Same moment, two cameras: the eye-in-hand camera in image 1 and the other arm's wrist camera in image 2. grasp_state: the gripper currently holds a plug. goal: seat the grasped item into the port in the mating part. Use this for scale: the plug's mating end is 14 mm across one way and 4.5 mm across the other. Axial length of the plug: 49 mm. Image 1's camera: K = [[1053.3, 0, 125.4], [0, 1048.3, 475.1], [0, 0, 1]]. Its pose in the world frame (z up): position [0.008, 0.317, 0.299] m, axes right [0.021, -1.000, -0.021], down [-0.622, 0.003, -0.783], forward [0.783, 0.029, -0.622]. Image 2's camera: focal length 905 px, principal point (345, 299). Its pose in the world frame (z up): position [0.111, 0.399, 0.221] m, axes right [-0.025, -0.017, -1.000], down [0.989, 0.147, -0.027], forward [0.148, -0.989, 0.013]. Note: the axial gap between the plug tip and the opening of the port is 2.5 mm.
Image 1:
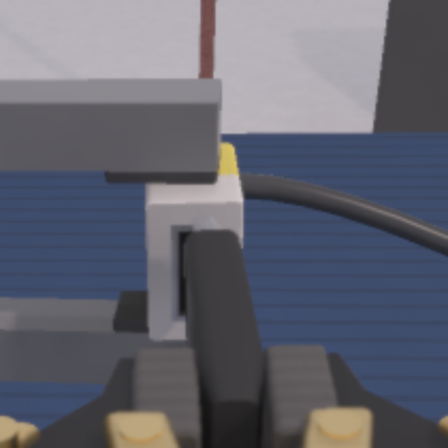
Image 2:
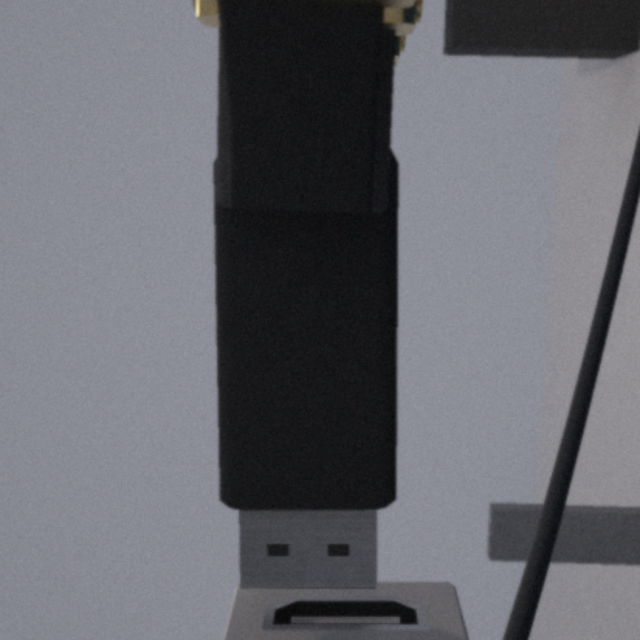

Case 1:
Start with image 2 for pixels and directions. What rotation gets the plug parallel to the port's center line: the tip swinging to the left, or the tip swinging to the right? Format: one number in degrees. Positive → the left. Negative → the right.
0
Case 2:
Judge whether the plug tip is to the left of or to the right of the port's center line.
left
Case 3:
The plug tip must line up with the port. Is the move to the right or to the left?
right
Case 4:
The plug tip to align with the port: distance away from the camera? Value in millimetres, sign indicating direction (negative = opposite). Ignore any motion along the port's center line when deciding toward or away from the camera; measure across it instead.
-2.1
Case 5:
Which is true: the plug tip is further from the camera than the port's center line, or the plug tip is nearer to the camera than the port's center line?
further
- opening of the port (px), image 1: (194, 274)
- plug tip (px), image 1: (207, 258)
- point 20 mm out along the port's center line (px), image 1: (198, 337)
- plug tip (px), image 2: (309, 580)
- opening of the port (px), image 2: (345, 612)
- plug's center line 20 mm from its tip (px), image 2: (308, 393)
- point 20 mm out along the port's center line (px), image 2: (345, 424)
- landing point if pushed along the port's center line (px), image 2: (309, 603)
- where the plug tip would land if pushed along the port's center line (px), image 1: (207, 251)
